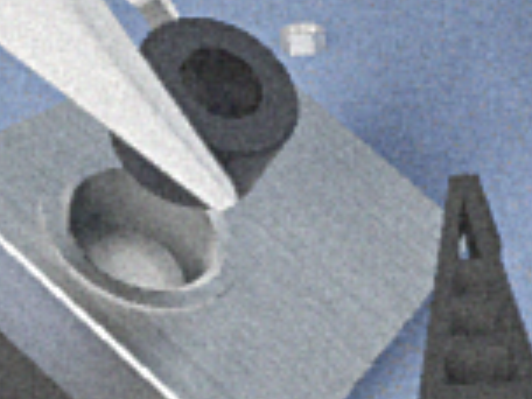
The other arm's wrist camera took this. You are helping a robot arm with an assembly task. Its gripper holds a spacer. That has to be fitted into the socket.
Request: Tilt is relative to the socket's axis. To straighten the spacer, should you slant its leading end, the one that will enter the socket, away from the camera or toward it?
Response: toward
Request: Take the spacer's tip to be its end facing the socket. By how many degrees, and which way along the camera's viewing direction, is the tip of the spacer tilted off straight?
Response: 9° away from the camera
